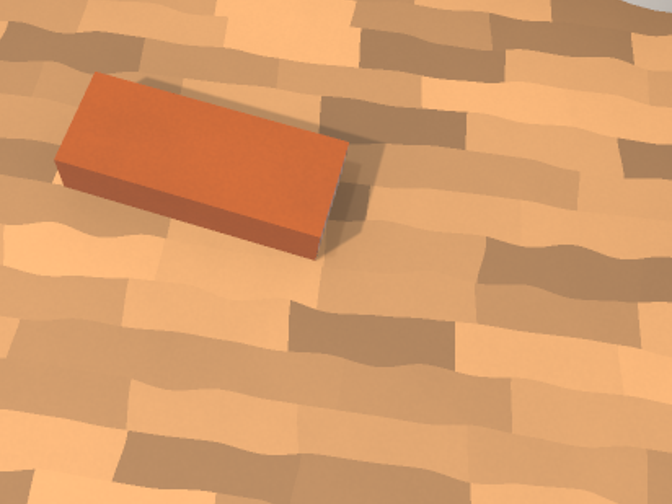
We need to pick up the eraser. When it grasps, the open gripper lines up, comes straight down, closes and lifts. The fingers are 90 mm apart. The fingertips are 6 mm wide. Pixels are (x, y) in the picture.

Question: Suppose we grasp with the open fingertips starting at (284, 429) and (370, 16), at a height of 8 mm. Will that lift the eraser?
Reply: Yes.
